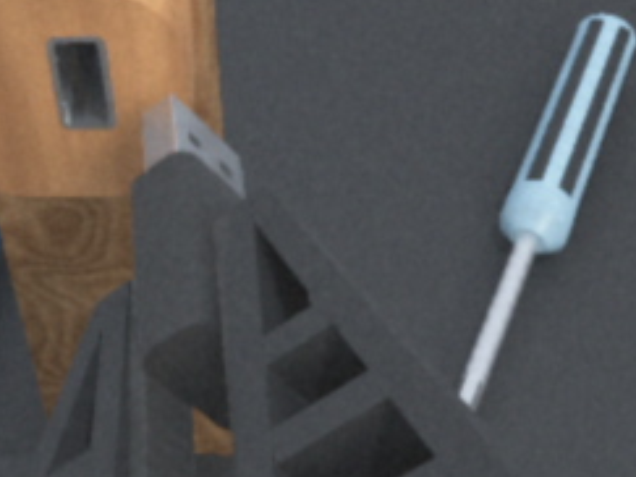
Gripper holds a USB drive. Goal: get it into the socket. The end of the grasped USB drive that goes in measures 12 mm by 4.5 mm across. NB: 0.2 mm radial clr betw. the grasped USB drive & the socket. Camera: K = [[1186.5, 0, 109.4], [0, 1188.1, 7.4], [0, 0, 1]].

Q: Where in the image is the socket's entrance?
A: (82, 84)

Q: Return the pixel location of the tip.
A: (190, 135)

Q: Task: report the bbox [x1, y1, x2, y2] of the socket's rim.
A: [52, 41, 110, 124]

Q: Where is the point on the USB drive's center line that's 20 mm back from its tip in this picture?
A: (203, 255)

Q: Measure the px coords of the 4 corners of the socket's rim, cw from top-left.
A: (52, 42), (97, 41), (110, 124), (67, 124)

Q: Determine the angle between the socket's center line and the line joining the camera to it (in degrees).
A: 43

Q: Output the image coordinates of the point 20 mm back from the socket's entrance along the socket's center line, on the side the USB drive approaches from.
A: (59, 221)

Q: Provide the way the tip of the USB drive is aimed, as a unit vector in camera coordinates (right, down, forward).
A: [-0.01, -0.49, 0.87]

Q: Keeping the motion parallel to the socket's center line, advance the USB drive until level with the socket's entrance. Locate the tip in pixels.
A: (191, 121)

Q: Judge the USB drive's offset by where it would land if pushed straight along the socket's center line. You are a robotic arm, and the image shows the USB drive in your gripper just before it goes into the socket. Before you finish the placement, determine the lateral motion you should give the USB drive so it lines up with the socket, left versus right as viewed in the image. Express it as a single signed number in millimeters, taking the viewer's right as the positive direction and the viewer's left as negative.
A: -13 mm

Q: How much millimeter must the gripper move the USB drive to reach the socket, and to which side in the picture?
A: 13 mm to the left

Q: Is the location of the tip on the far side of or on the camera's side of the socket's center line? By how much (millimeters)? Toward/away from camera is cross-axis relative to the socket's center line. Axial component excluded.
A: 4 mm to the far side

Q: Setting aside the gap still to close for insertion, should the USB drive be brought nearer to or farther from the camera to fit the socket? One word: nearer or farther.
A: nearer

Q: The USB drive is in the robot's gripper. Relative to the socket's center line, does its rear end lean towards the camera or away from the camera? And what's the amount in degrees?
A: 10 deg towards

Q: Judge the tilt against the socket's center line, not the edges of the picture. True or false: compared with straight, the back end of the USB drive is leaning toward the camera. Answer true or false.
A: true

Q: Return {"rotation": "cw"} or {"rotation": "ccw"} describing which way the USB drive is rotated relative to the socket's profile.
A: {"rotation": "ccw"}

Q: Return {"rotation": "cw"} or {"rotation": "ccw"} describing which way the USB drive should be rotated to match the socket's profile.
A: {"rotation": "cw"}

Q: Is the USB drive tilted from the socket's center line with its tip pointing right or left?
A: left

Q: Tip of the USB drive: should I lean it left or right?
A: Right.
